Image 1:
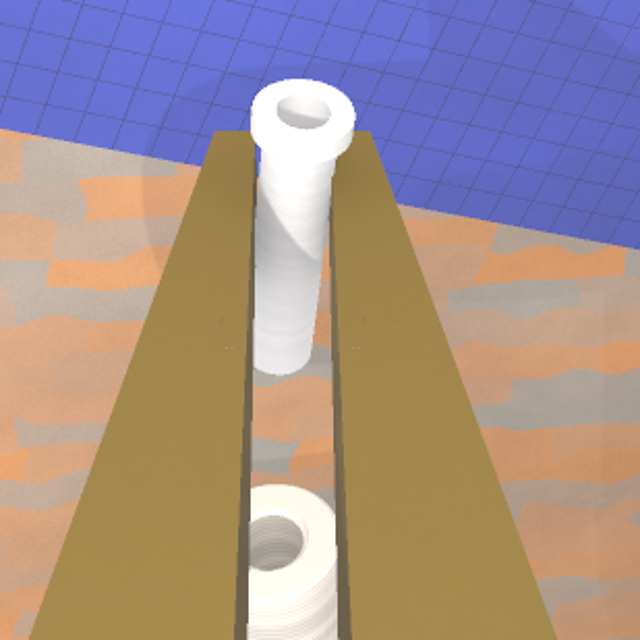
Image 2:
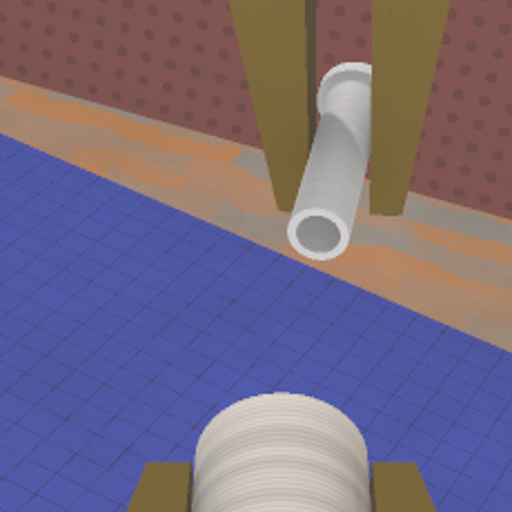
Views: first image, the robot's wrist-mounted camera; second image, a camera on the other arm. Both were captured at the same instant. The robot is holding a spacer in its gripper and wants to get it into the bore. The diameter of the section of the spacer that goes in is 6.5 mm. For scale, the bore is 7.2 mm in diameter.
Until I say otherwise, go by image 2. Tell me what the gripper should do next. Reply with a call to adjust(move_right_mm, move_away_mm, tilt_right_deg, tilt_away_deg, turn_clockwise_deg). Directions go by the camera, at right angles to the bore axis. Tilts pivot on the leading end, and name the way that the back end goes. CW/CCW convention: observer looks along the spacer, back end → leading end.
adjust(-3.9, 3.5, -10, 3, 0)
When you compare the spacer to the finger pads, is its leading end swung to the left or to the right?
left
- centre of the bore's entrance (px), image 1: [270, 538]
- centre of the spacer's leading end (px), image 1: [277, 348]
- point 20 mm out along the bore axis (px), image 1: [251, 412]
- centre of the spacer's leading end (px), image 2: [318, 234]
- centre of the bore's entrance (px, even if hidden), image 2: [281, 458]
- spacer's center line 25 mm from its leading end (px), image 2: [350, 113]
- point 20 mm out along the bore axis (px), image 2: [281, 330]
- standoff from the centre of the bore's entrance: 32.3 mm
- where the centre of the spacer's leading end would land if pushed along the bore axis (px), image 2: [324, 427]
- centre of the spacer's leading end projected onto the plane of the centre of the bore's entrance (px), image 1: [305, 563]
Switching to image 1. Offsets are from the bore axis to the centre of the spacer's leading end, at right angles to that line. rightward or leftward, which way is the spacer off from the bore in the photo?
rightward
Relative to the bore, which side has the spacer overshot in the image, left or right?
Right
